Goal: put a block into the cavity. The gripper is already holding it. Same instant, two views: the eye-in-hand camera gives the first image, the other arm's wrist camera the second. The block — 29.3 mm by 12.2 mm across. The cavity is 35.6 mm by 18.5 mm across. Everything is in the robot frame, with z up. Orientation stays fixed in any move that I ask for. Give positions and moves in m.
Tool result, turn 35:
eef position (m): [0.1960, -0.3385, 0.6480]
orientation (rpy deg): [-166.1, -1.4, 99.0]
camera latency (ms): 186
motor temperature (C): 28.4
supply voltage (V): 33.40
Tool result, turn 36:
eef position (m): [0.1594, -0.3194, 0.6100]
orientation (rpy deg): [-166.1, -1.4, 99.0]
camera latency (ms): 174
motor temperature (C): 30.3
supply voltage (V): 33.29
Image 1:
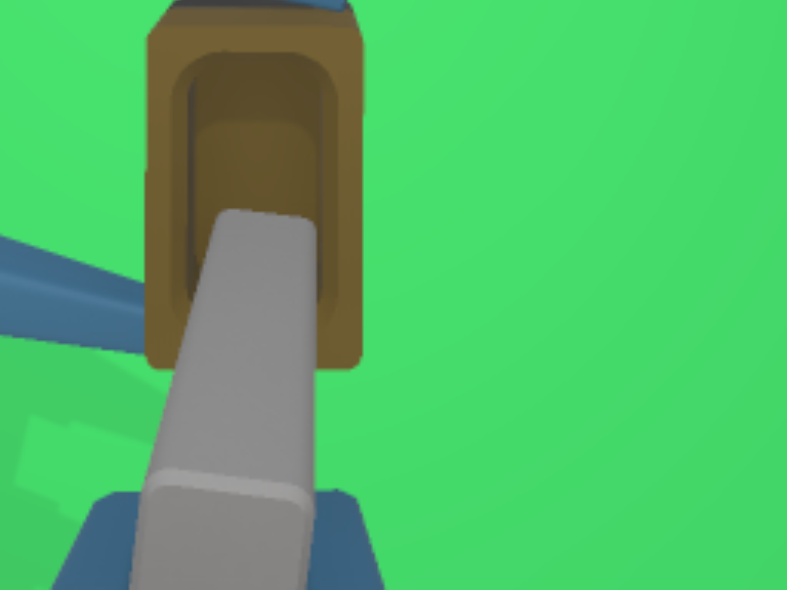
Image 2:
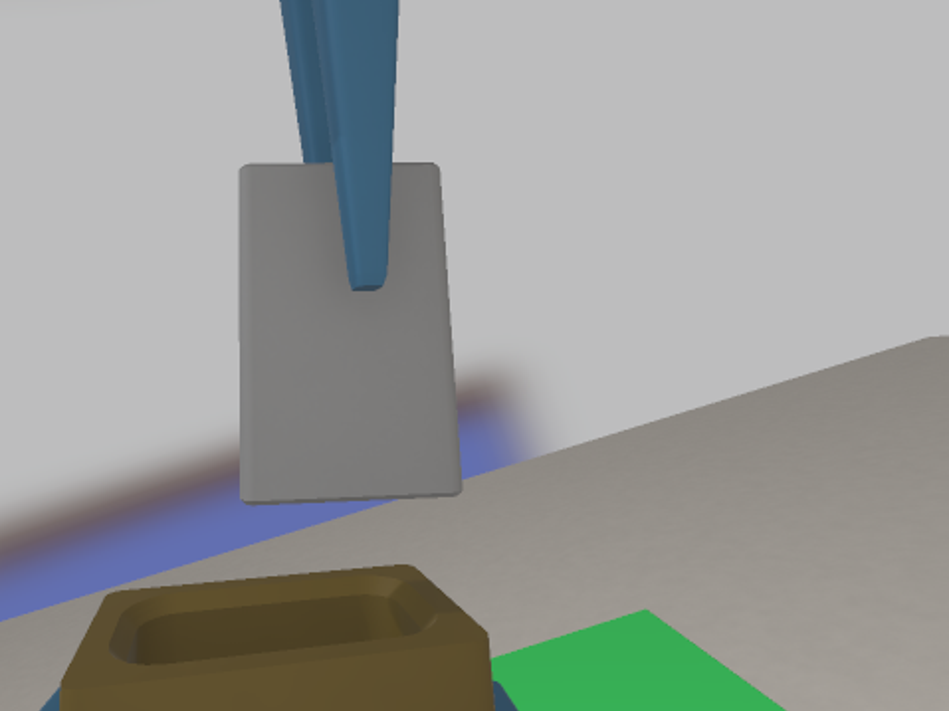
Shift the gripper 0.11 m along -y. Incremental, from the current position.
[0.0000, -0.1100, 0.0000]
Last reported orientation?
[-166.1, -1.4, 99.0]
